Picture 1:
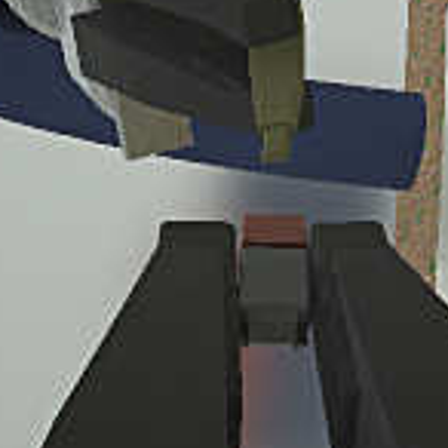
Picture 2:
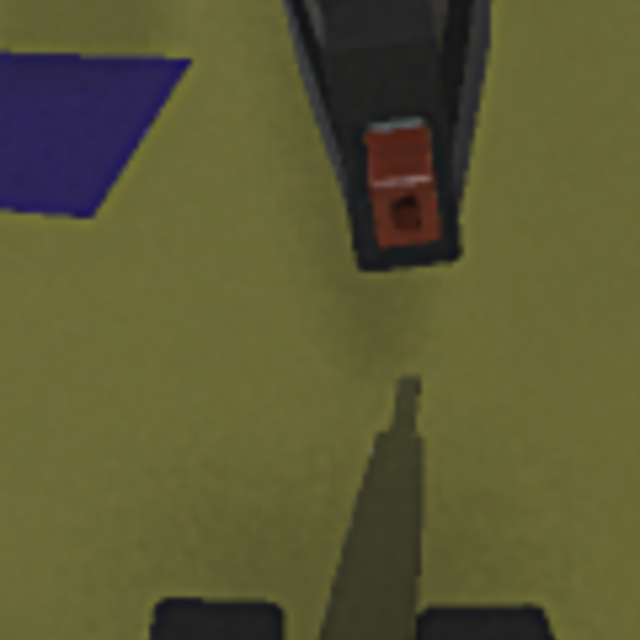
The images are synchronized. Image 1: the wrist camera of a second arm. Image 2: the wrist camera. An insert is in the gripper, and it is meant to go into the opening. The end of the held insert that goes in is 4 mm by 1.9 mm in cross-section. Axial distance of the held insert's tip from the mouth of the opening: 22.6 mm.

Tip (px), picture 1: (275, 157)
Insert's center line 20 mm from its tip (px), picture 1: (276, 92)
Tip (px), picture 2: (408, 390)

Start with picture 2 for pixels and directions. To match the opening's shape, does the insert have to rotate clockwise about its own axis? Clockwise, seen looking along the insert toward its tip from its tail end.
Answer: No

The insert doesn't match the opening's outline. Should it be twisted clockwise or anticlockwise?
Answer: anticlockwise

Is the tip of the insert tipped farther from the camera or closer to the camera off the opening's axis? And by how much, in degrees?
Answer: 1° closer
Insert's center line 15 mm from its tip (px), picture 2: (386, 531)
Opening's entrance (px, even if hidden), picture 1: (273, 232)
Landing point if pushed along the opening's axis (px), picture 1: (274, 225)

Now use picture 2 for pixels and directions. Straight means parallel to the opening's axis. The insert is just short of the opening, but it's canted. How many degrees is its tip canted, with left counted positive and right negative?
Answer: -9°

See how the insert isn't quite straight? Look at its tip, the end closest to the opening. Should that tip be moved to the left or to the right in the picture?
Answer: Left
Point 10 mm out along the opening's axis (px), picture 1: (273, 199)
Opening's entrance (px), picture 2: (405, 214)
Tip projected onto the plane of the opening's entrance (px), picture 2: (394, 216)
